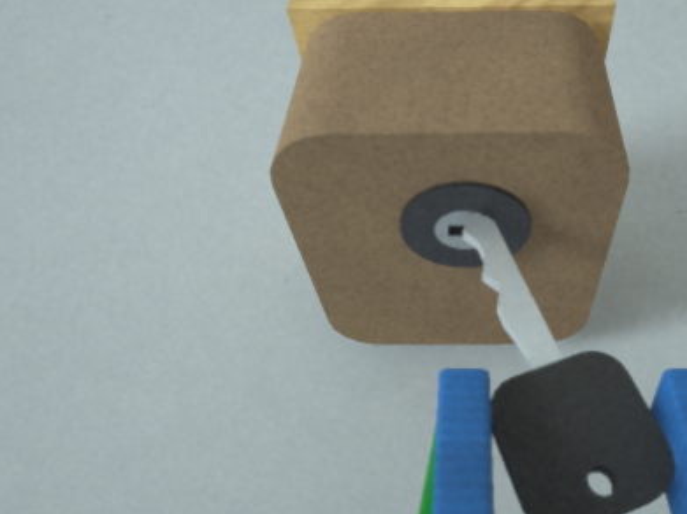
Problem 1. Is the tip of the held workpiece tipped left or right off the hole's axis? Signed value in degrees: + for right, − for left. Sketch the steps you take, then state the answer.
Tip at (472, 218)
50 mm back along its center line: (597, 477)
If it were straight, that would be at (474, 500)
The difference has a component of 125.1 px right
At about 7.17 px/mm, that's 125.1 / 7.17 = 17.4 mm
Its back end leans asin(17.4 / 50) = 20° that way, so its tip points left
=> -20
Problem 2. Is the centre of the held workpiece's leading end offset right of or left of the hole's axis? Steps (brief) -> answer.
Tip at (472, 218), hole at (465, 230)
Gap along the axis ≈ 0.5 mm
Pushed straight in, it lands at (472, 216)
Its miss has a component of 7.3 px right
Scale that way ≈ 5.15 px/mm
Offset = 7.3 / 5.15 = 1.4 mm
=> Right
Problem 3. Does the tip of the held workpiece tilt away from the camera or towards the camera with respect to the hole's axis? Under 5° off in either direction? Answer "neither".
neither
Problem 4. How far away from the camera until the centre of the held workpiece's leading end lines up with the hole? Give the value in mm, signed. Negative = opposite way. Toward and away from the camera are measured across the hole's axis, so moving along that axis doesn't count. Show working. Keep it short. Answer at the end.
Tip at (472, 218), hole at (465, 230)
Gap along the axis ≈ 0.5 mm
Pushed straight in, it lands at (472, 216)
Its miss has a component of 14.1 px towards the camera
Scale that way ≈ 3.21 px/mm
Offset = 14.1 / 3.21 = 4.4 mm
=> 4.4
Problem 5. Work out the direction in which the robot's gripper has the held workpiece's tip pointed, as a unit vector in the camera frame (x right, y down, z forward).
[-0.35, -0.75, 0.57]
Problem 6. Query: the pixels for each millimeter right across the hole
5.1
